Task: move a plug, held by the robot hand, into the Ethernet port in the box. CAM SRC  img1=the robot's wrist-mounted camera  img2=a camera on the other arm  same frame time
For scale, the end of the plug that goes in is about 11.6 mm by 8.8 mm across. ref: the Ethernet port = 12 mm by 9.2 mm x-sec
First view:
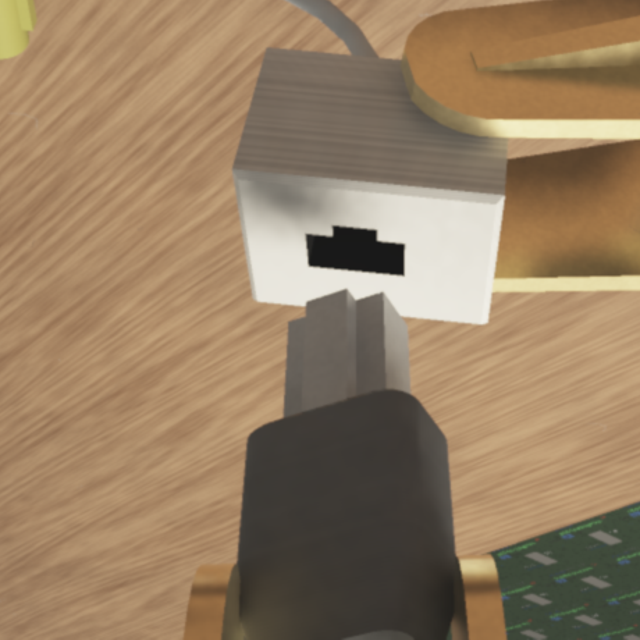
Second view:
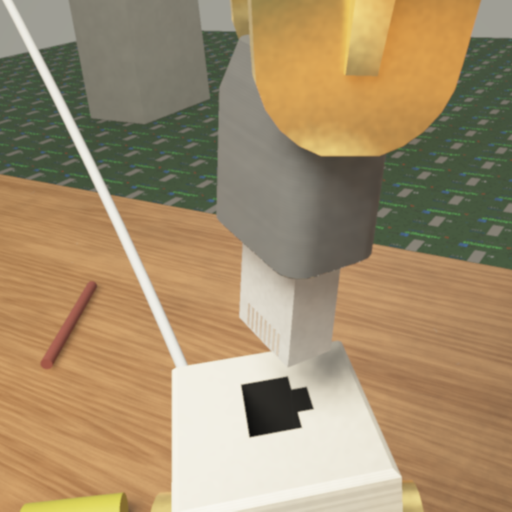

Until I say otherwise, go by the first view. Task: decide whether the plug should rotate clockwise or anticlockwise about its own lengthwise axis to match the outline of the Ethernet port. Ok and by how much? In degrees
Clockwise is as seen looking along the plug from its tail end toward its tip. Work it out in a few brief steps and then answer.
Across its tip, its midline runs from (301, 336) to (395, 306)
Matched to the Ethernet port, that would run from (296, 322) to (400, 320)
So it's rolled about 25° anticlockwise
Answer: 25° clockwise

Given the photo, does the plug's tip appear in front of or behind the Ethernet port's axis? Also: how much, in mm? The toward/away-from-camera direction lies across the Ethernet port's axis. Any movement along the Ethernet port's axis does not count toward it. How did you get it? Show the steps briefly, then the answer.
The first view: tip at (348, 321), Ethernet port at (355, 255)
The second view: tip at (283, 334), Ethernet port at (269, 404)
Let g be the gap along the axis, d the offset away from the first view's camera, and s the offset to the right in the first view
s ≈ 0.5 mm
In the first view it looks 7.4 mm out along the axis: 0.82 g + 0.57 d = 7.4
In the second view it looks 2.8 mm across the axis (right is positive): -1.0 d - 0.05 s = 2.8
Solving: g = 11.0 mm, d = -2.8 mm
Answer: 2.8 mm in front

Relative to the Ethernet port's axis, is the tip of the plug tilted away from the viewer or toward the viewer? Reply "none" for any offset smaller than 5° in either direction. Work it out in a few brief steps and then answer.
If it were straight, the plug would be seen about 59° from end-on
It's seen about 51° from end-on
Its tail end leans 59 - 51 = 8° toward the viewer, so its tip points away from the viewer
Answer: Away

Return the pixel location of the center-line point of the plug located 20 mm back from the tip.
(347, 481)

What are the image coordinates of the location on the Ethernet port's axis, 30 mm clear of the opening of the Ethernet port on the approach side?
(313, 494)

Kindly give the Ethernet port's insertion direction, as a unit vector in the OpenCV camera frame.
[0.10, -0.75, 0.66]

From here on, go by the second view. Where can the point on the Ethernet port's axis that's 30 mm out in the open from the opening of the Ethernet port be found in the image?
(246, 199)

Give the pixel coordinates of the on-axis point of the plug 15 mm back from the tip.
(291, 235)

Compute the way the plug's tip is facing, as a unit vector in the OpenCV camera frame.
[-0.08, 0.89, 0.45]

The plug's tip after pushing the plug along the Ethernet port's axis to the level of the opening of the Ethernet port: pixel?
(290, 404)

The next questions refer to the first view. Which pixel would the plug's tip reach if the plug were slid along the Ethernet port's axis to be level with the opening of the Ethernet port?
(362, 242)

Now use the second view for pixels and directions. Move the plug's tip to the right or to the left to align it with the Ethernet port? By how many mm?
2.8 mm left

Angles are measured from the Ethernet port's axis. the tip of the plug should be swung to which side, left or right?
right
